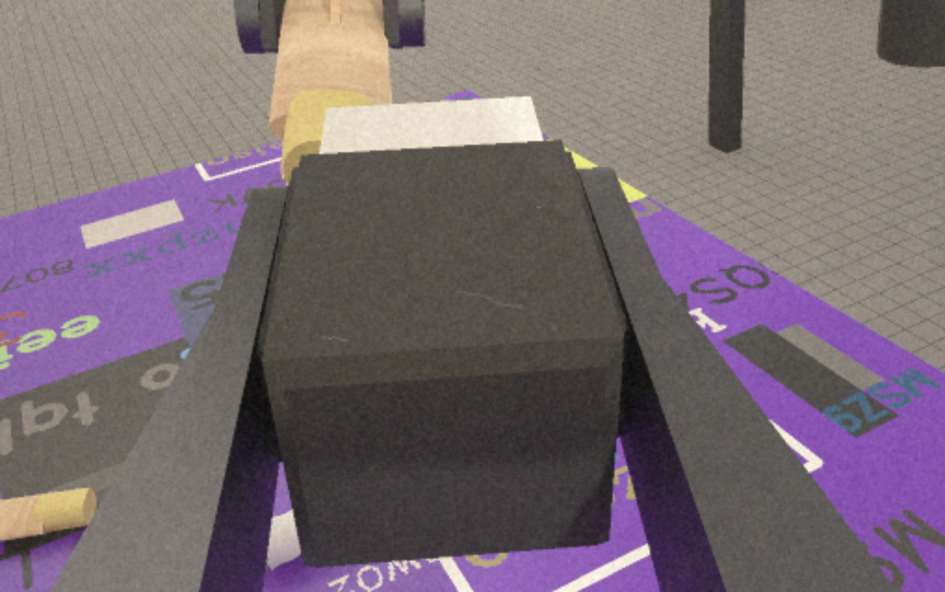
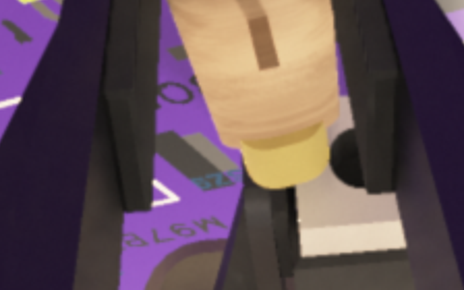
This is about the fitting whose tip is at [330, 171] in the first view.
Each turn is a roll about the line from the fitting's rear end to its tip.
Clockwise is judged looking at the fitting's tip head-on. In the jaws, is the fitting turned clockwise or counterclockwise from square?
Clockwise

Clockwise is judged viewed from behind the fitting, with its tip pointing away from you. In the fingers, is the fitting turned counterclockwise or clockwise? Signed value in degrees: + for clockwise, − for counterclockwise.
-8
